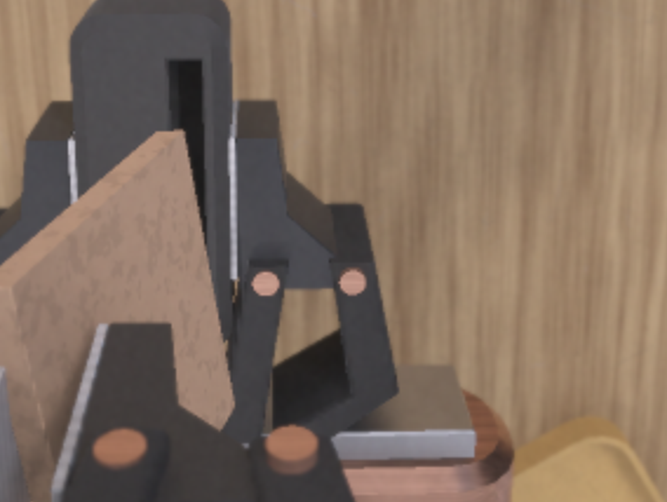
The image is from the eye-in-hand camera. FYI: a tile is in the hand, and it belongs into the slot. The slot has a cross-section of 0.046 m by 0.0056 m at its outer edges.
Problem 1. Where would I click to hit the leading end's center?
x=197, y=272

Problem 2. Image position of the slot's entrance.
x=188, y=190

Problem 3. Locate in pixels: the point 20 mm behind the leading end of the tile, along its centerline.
x=137, y=348

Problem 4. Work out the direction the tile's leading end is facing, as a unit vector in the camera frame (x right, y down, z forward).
[0.28, -0.29, 0.92]

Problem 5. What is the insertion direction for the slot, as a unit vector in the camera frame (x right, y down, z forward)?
[-0.04, -0.28, 0.96]

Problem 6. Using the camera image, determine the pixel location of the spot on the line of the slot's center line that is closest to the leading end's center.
x=175, y=261

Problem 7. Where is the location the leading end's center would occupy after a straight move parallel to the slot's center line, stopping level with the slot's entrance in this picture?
x=207, y=201

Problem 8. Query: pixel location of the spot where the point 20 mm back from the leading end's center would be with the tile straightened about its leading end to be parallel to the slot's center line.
x=187, y=348

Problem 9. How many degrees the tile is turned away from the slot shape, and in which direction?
9° counterclockwise

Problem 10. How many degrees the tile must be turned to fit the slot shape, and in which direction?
9° clockwise

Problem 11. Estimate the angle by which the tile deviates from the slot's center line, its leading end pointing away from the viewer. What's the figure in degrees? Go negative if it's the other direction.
-5

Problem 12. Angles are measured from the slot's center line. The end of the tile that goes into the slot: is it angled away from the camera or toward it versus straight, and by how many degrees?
Toward the camera, 5°

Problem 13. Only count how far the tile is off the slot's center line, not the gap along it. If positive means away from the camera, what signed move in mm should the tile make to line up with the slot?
-1 mm

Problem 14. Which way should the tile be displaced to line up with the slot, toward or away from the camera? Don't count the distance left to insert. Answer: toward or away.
toward

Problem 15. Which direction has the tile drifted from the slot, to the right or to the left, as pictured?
It has drifted to the right.

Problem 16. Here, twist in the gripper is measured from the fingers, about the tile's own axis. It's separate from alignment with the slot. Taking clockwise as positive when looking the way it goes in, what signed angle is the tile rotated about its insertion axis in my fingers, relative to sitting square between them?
-9°

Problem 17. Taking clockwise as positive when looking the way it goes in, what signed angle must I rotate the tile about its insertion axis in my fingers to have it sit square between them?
9°
